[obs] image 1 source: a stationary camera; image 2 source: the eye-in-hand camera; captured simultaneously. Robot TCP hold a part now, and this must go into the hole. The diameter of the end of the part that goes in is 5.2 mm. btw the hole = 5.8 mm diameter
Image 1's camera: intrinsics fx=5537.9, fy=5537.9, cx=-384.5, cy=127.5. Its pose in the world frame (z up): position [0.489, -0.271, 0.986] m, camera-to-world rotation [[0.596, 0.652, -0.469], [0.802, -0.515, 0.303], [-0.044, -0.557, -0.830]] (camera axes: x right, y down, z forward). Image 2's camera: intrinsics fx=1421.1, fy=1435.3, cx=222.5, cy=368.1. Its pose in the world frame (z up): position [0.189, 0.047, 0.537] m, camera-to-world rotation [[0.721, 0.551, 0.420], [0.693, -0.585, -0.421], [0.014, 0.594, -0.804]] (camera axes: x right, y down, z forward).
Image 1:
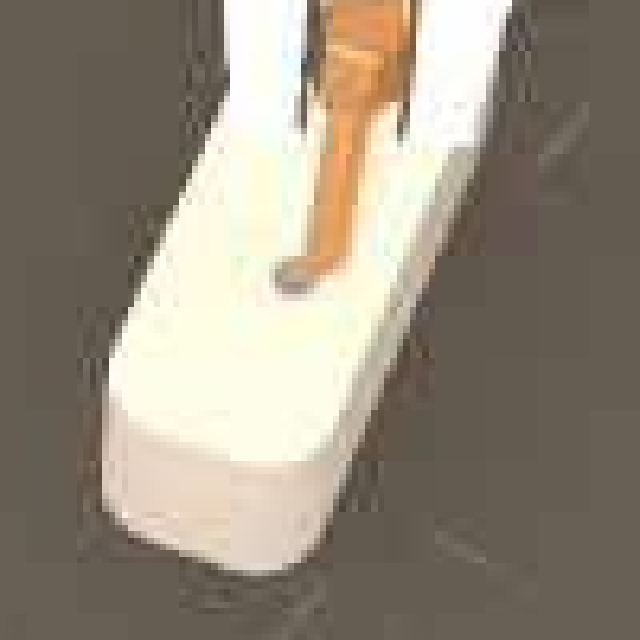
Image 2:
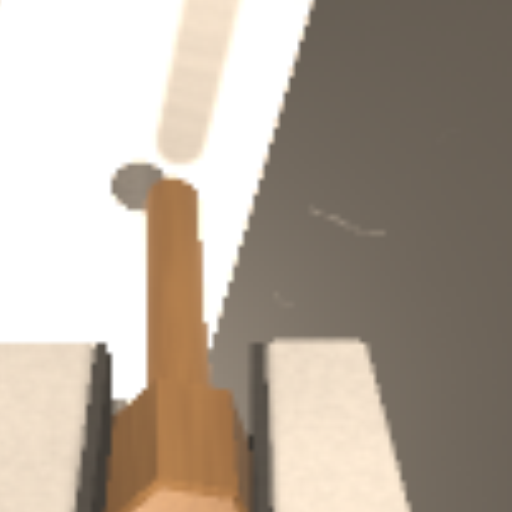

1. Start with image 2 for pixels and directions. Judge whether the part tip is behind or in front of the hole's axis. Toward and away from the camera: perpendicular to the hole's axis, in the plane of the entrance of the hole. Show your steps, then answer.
Image 2: tip at [172, 198], hole at [140, 187]
Image 1: tip at [324, 259], hole at [294, 277]
Let g be the gap along the axis, d the offset away from image 2's camera, and s the offset to the right in image 2
s ≈ 3.2 mm
In image 2 it looks 0.9 mm out along the axis: 0.49 g + 0.87 d - 0.02 s = 0.9
In image 1 it looks 2.6 mm out along the axis: 0.54 g - 0.84 d - 0.07 s = 2.6
Solving: g = 3.7 mm, d = -1.0 mm
=> In front
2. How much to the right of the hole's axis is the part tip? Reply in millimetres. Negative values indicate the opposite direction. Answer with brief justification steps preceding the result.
Tip at [172, 198], hole at [140, 187]
Gap along the axis ≈ 3.6 mm
Pushed straight in, it lands at [172, 180]
Its miss has a component of 32.4 px to the right
Scale that way ≈ 9.97 px/mm
Offset = 32.4 / 9.97 = 3.2 mm
=> +3.2
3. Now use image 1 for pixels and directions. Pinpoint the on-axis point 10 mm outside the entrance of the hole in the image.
[299, 233]
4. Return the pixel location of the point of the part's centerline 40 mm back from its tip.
[357, 69]
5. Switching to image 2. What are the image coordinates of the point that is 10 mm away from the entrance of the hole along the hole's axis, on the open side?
[136, 239]
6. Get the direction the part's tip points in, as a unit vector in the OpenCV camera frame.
[-0.04, -0.58, 0.82]
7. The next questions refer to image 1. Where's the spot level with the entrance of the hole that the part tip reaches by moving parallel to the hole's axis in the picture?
[322, 275]
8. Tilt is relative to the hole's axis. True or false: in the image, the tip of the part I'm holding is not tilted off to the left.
False
